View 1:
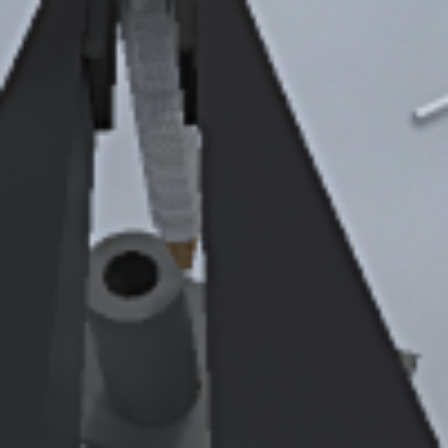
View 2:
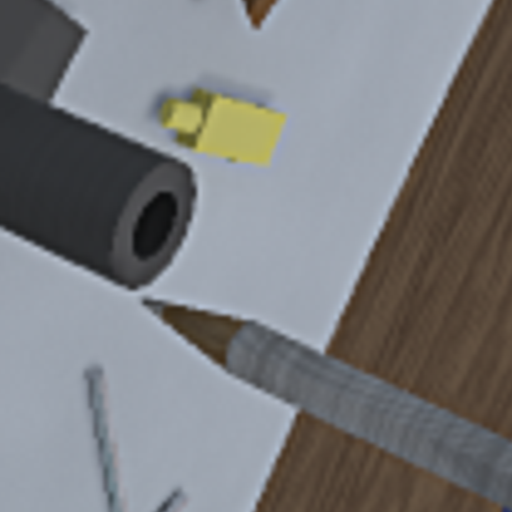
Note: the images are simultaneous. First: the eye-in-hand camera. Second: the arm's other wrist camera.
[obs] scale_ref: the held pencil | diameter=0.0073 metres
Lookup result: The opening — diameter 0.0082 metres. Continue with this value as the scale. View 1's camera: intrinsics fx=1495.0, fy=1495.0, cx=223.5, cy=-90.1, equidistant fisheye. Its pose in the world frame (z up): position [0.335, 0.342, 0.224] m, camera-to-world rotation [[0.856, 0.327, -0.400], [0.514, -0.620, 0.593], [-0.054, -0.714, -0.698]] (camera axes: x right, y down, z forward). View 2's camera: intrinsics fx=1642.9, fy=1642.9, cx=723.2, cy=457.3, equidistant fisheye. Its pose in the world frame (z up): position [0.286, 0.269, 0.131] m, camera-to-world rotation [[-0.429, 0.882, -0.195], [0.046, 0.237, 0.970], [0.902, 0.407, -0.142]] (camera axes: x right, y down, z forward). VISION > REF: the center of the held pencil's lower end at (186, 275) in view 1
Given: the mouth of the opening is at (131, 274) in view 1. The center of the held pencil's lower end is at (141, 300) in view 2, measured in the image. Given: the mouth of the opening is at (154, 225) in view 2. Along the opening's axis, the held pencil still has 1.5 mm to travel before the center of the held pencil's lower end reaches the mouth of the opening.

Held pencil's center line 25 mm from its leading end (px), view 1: (172, 175)
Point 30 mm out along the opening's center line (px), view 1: (107, 153)
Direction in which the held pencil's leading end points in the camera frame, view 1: [0.05, 0.71, 0.70]
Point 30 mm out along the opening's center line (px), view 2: (380, 328)
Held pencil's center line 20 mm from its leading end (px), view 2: (287, 369)
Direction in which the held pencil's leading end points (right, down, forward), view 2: [-0.90, -0.41, 0.14]
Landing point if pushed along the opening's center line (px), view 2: (131, 295)
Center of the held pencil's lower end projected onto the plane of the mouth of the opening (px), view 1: (187, 281)
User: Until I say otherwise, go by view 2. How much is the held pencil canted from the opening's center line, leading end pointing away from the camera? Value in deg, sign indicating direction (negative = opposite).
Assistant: 0
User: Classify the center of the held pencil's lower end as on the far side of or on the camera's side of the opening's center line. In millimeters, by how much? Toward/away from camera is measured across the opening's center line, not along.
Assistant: 1.9 mm to the far side
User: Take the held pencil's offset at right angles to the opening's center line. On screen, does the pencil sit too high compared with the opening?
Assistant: No
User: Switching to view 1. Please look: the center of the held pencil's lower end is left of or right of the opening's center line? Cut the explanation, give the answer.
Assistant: Right
